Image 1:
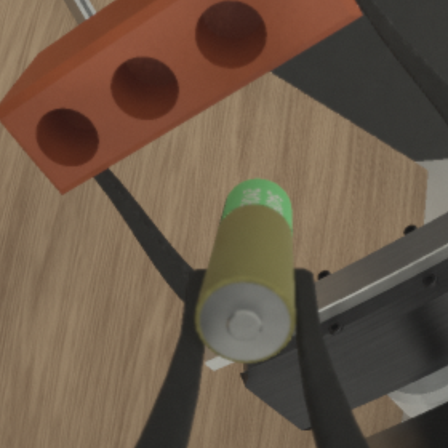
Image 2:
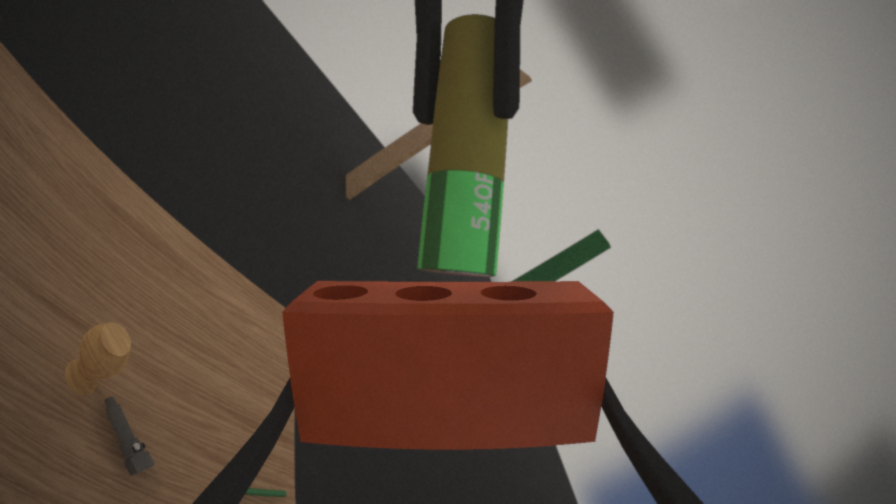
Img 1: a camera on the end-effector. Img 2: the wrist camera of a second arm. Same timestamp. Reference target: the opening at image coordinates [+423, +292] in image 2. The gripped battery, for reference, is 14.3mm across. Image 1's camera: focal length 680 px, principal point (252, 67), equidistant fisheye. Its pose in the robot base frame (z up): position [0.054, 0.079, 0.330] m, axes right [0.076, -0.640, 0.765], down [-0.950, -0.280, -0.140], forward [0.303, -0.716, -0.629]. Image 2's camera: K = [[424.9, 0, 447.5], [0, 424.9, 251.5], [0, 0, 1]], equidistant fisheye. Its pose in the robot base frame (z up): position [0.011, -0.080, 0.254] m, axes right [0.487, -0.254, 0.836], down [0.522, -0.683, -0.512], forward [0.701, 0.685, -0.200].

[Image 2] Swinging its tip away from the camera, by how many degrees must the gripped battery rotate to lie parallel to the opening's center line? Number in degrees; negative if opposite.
14
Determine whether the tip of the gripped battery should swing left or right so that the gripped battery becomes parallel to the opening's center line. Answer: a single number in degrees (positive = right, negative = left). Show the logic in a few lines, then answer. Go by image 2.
Tip at (456, 273)
50 mm back along its center line: (478, 32)
If it were straight, that would be at (456, 2)
The difference has a component of 26.2 px right
At about 5.12 px/mm, that's 26.2 / 5.12 = 5.1 mm
Its rear end leans asin(5.1 / 50) = 6° that way, so its tip points left
Final answer: 6
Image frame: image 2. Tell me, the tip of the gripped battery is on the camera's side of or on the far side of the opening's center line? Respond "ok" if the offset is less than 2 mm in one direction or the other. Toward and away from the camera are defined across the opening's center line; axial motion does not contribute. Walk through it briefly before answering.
Image 2: tip at (456, 273), opening at (423, 292)
Image 1: tip at (257, 210), opening at (144, 89)
Let g be the gap along the axis, d the offset away from image 2's camera, and s the offset to the right in image 2
s ≈ 7.1 mm
In image 2 it looks 3.4 mm out along the axis: 0.97 g + 0.26 d - 0.01 s = 3.4
In image 1 it looks 30.7 mm across the axis (right is positive): -0.83 d + 0.56 s = 30.7
Solving: g = 12.2 mm, d = -32.2 mm
Final answer: Camera's side
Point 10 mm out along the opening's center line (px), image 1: (137, 108)
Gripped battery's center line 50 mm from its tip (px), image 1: (244, 322)
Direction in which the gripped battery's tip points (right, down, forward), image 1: [0.04, -0.12, 0.99]
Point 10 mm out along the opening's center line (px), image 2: (423, 255)
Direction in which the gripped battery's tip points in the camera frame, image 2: [-0.10, 0.99, -0.07]
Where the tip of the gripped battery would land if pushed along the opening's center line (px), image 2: (456, 337)
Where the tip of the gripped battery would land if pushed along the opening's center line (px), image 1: (257, 180)
